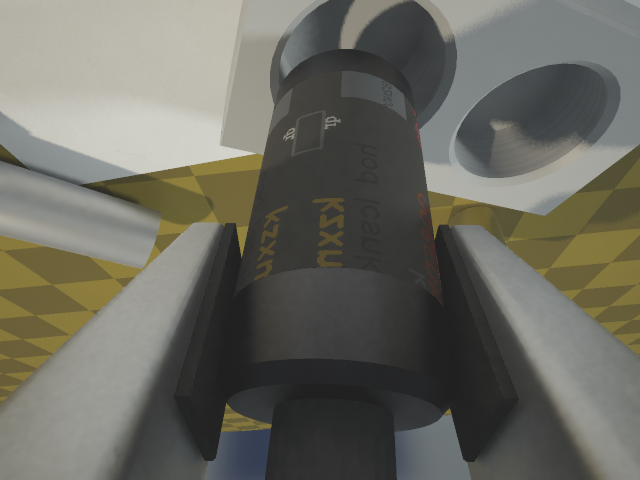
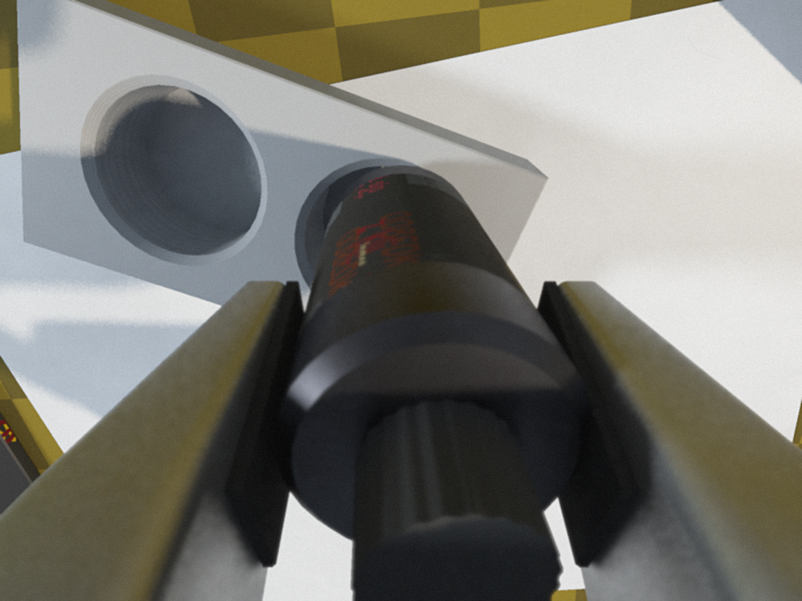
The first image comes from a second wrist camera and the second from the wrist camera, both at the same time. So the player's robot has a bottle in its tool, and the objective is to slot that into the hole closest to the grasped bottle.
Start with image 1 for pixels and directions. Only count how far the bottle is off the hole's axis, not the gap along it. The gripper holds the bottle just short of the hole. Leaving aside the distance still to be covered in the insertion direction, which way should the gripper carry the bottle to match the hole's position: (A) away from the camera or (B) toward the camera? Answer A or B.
B

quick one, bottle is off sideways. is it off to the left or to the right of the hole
to the left

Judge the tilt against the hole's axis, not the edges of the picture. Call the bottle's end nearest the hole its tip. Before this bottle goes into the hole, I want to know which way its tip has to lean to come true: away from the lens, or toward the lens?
Toward the lens

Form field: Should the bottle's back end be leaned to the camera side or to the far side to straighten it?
The back end should be leaned 3° to the far side.

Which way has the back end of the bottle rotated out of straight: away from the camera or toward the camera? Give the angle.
Toward the camera, 3°

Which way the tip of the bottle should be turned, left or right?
It should be turned to the left.

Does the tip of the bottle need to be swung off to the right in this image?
No.

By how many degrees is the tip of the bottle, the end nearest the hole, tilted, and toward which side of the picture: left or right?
6° to the right
